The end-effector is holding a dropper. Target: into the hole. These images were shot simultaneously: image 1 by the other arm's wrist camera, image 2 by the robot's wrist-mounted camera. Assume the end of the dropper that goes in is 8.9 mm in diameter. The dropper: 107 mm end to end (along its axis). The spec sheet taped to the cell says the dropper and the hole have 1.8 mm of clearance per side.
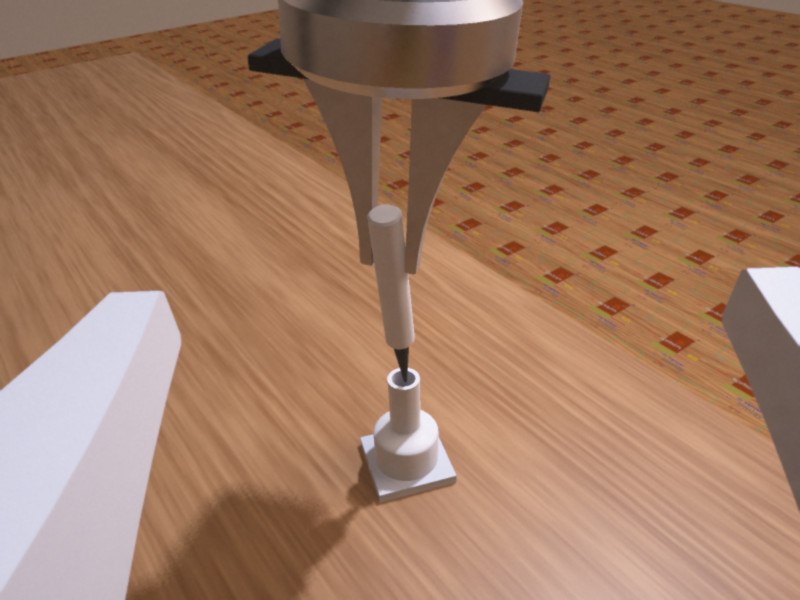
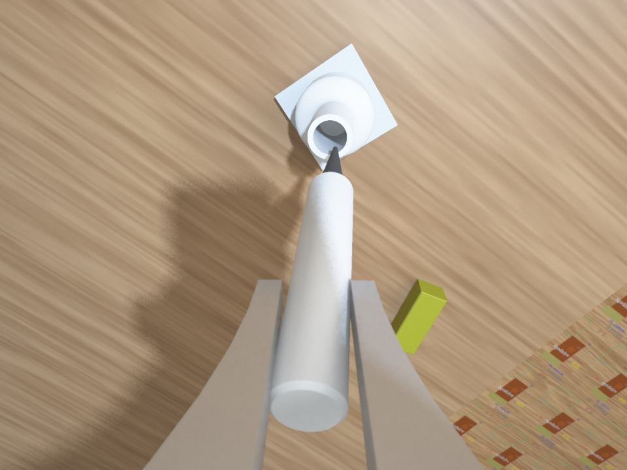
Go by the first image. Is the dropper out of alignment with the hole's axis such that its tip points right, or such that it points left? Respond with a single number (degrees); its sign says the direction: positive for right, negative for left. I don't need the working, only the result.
3
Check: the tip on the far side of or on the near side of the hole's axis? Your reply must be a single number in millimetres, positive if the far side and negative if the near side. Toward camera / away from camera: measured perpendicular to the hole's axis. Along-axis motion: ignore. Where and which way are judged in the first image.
-4.1
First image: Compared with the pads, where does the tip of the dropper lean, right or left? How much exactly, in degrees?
right, 4°
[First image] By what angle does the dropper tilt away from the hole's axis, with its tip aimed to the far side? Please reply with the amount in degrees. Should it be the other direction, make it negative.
9
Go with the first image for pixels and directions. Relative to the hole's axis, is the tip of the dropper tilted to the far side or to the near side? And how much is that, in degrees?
far side, 9°
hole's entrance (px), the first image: (403, 378)
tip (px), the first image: (405, 380)
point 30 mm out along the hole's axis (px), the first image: (401, 332)
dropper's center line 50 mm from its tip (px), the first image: (396, 312)
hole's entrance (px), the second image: (330, 137)
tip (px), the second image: (335, 148)
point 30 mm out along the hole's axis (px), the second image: (325, 159)
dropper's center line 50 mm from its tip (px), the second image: (327, 223)
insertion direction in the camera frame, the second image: [0.09, -0.42, 0.90]
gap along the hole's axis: 2.0 mm
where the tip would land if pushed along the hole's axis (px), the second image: (335, 147)
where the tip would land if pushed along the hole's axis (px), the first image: (405, 383)
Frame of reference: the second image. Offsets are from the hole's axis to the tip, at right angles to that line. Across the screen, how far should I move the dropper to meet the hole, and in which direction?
2.1 mm to the left
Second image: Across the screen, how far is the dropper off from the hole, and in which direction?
2.1 mm to the right
